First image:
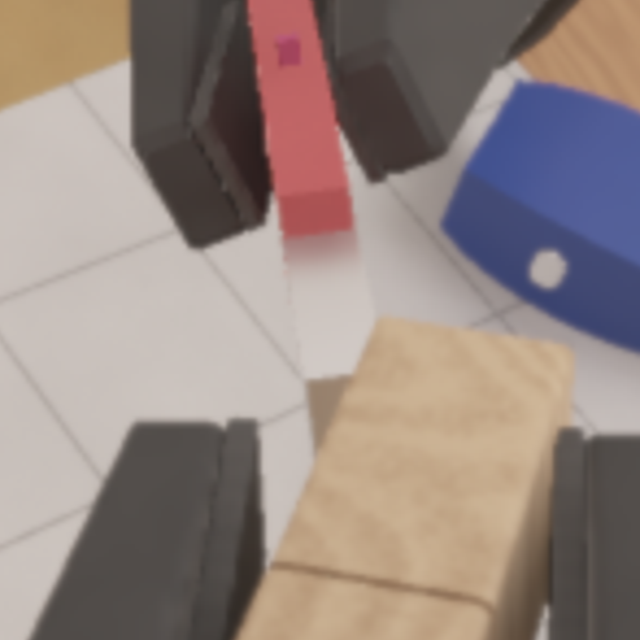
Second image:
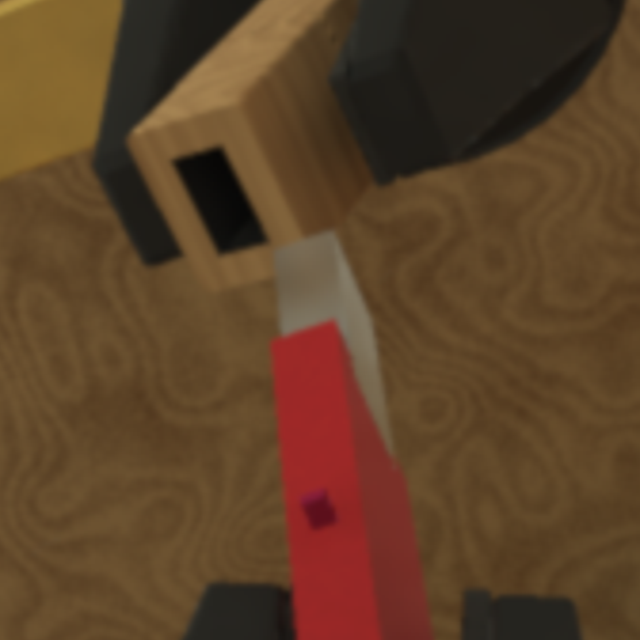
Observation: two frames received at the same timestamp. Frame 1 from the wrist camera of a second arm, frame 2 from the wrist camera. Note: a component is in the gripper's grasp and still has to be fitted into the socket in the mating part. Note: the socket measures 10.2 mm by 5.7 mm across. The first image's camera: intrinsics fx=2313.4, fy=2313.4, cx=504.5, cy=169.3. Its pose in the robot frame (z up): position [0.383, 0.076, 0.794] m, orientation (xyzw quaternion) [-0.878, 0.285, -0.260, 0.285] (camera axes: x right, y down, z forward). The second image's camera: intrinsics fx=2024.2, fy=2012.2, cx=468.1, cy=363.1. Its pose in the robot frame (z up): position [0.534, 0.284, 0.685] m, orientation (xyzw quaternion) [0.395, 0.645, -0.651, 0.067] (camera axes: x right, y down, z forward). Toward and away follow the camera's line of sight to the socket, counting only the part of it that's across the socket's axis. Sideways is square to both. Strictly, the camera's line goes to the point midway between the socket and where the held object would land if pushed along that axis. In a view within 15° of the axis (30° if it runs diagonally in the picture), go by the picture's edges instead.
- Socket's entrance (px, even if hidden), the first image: [472, 435]
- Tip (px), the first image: [352, 435]
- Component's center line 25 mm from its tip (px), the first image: [320, 259]
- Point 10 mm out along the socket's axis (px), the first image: [509, 332]
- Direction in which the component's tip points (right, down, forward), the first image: [0.15, 0.43, -0.89]
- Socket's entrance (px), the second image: [220, 201]
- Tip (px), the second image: [322, 282]
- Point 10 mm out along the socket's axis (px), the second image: [175, 254]
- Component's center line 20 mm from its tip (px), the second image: [340, 414]
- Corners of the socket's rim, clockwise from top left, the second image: [169, 159], [222, 144], [271, 243], [218, 256]
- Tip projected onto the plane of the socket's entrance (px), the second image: [345, 249]
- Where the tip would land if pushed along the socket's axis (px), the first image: [325, 498]
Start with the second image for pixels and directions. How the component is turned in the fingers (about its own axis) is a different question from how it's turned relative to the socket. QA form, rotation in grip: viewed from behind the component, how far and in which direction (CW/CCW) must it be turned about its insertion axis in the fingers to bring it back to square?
19.4° CW
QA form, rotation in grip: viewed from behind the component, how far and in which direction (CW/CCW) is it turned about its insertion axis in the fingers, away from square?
19.4° CCW
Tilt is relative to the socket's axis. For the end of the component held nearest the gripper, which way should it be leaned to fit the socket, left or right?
left
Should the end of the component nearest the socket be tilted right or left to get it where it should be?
right
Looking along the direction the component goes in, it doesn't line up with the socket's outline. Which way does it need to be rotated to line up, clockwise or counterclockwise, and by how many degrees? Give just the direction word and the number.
counterclockwise 5.8
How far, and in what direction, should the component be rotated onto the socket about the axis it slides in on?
5.8 degrees counterclockwise
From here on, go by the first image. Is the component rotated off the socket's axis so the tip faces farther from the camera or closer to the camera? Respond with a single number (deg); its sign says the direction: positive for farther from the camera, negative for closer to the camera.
-16.6
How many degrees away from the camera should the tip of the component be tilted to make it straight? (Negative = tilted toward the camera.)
16.6°
